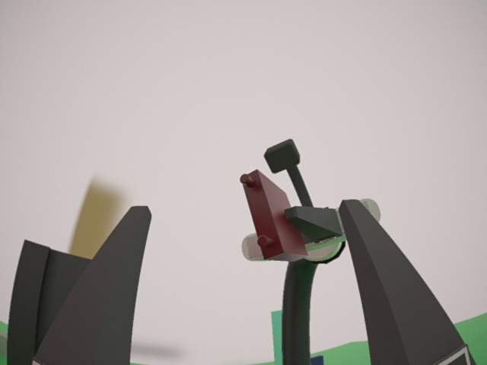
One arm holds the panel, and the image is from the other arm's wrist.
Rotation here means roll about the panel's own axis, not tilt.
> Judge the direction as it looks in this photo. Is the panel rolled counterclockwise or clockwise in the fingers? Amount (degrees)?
counterclockwise, 6.8°
